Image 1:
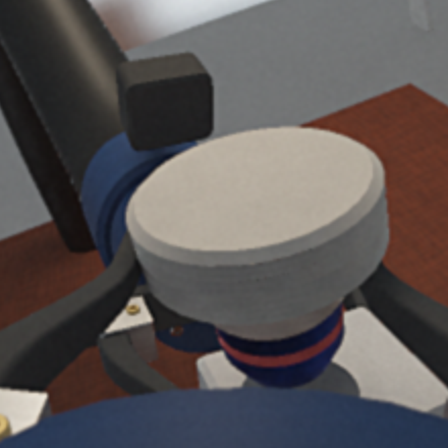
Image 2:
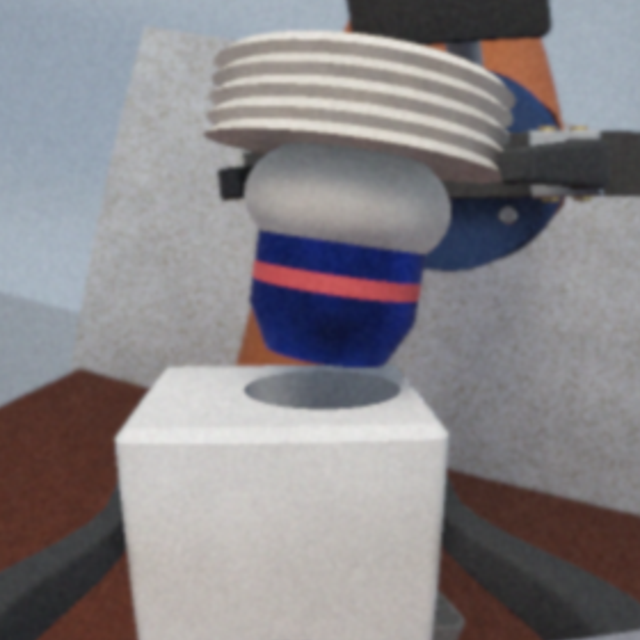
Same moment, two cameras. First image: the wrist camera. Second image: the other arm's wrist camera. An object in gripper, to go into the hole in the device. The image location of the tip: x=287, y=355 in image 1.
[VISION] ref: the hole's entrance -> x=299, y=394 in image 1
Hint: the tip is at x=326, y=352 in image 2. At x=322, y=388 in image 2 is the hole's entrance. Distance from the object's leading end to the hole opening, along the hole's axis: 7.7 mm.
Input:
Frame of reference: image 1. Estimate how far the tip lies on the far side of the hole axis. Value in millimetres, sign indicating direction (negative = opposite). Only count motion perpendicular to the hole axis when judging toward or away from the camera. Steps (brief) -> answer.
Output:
Image 1: tip at x=287, y=355, hole at x=299, y=394
Image 2: tip at x=326, y=352, hole at x=322, y=388
Let g be the gap along the axis, d the offset away from image 1's camera, and s the offset to the right in image 1
s ≈ -2.8 mm
In image 1 it looks 9.2 mm out along the axis: 0.7 g + 0.71 d + 0.01 s = 9.2
In image 2 it looks 6.0 mm out along the axis: 0.97 g - 0.23 d + 0.09 s = 6.0
Solving: g = 7.7 mm, d = 5.4 mm
Answer: +5.4
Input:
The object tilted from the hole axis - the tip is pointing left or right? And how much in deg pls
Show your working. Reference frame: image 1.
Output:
Tip at x=287, y=355
30 mm back along its center line: x=266, y=254
If it were straight, that would be at x=285, y=247
The difference has a component of 18.9 px left
At about 4.86 px/mm, that's 18.9 / 4.86 = 3.9 mm
Its rear end leans asin(3.9 / 30) = 7° that way, so its tip points right
Answer: right, 7°
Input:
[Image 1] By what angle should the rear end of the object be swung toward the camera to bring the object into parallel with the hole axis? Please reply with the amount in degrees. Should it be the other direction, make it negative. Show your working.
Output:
If it were straight, the object would be seen about 48° from end-on
It's seen about 45° from end-on
Its rear end leans 48 - 45 = 3° toward the camera, so its tip points away from the camera
Answer: -3
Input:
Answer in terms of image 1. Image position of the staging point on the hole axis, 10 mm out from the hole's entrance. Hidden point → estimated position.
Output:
x=299, y=363
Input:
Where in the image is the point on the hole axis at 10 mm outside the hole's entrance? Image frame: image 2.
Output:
x=322, y=333
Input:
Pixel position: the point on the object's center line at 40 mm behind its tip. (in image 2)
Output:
x=359, y=117
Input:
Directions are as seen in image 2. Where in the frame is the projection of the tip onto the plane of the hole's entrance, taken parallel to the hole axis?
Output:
x=326, y=396
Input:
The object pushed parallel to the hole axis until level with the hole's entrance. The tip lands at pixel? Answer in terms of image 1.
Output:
x=287, y=379
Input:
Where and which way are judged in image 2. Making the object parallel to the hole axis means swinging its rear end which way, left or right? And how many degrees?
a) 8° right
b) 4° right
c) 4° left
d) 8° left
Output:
d
